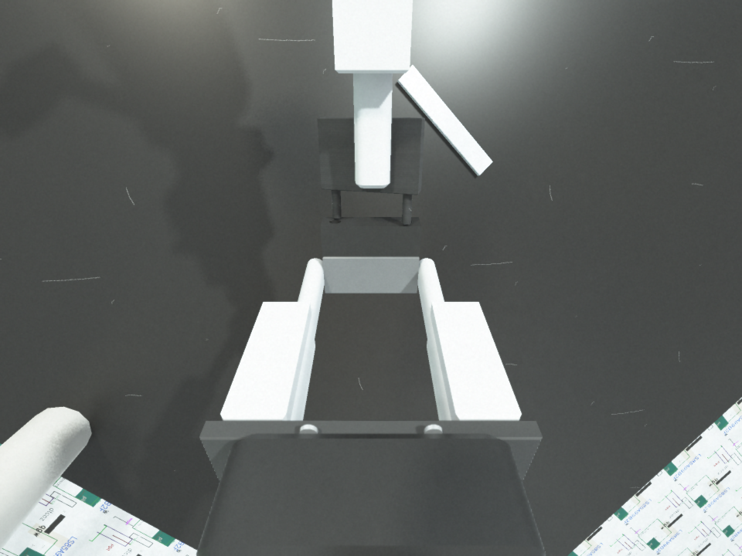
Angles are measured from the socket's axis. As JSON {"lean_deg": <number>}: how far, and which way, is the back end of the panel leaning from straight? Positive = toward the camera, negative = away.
{"lean_deg": -4}
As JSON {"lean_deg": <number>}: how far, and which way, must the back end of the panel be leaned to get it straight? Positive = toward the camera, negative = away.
{"lean_deg": 4}
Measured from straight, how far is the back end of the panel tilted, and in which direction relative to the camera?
4°, away from the camera
